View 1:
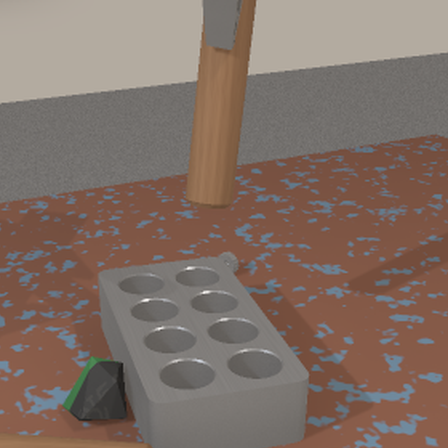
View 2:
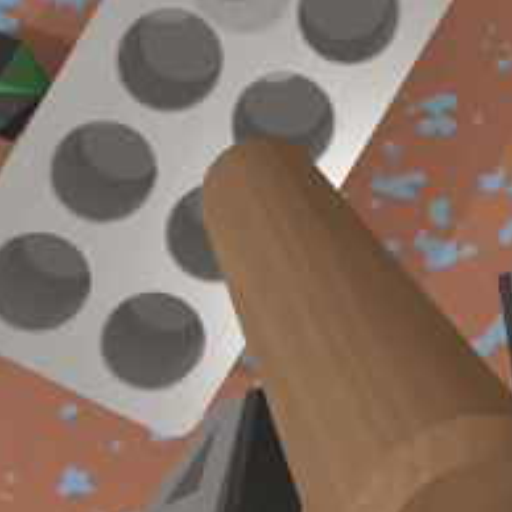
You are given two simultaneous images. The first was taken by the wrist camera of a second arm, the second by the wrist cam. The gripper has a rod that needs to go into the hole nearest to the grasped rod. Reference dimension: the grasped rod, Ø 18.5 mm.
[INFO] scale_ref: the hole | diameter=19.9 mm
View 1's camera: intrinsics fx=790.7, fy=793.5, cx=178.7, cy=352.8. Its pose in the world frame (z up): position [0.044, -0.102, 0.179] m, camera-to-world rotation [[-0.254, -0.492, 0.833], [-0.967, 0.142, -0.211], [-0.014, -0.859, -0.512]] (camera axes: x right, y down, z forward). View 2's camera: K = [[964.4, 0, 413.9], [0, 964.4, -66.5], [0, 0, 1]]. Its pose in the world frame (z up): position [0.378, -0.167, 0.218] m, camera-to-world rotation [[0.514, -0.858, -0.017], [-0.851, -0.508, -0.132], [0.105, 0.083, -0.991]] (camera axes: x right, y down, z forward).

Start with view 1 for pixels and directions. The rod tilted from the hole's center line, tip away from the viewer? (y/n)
no

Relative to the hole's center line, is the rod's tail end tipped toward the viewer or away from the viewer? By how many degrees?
away, 11°

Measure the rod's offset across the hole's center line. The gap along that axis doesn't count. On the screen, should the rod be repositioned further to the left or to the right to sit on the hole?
It should be repositioned further to the right.

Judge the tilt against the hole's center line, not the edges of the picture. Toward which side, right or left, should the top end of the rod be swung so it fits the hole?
left

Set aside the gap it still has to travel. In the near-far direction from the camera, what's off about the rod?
It's too near the camera.

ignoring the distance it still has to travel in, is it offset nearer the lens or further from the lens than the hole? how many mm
nearer the lens, 1.0 mm
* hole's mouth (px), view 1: (214, 301)
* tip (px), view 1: (208, 205)
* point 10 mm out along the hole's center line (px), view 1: (214, 280)
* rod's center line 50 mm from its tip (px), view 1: (223, 70)
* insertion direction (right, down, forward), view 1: [0.01, 0.86, 0.51]
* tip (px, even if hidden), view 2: (258, 191)
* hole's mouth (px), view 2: (283, 123)
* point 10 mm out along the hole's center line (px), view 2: (282, 138)
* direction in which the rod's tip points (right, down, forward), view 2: [-0.31, -0.03, 0.95]
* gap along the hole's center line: 42.8 mm
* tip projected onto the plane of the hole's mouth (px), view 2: (270, 117)
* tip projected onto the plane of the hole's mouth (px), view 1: (207, 302)
